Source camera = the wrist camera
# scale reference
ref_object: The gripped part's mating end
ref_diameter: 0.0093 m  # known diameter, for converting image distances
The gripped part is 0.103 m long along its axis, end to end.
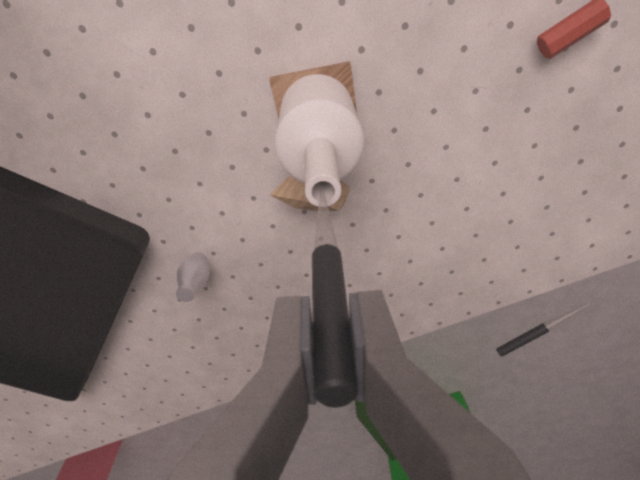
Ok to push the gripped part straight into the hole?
Yes. It's lined up and straight, so guide it straight in.
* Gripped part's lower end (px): (322, 193)
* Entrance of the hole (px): (323, 191)
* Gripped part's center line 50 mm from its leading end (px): (326, 260)
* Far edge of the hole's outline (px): (323, 202)
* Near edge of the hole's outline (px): (322, 180)
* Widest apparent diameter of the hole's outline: 24 px
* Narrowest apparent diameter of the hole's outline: 21 px
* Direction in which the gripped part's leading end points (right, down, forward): [-0.03, -0.56, 0.83]
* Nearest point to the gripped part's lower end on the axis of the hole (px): (323, 193)
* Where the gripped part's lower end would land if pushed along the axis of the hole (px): (322, 191)
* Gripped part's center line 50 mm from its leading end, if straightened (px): (327, 260)
